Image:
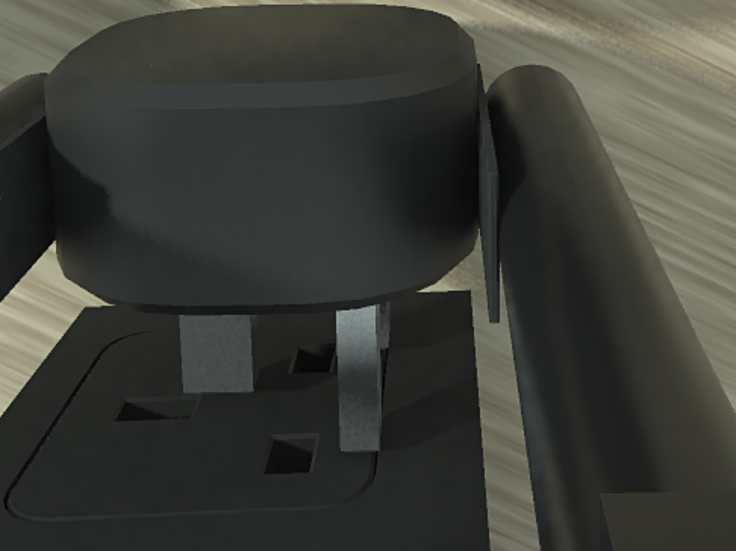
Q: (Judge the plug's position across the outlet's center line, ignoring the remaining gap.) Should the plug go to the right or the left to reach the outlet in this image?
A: The left

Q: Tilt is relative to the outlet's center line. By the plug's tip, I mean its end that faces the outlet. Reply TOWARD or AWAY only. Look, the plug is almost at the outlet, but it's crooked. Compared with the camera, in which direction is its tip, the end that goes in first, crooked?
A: AWAY

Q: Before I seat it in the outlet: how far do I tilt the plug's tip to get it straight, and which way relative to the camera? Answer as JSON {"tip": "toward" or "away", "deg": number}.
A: {"tip": "toward", "deg": 2}
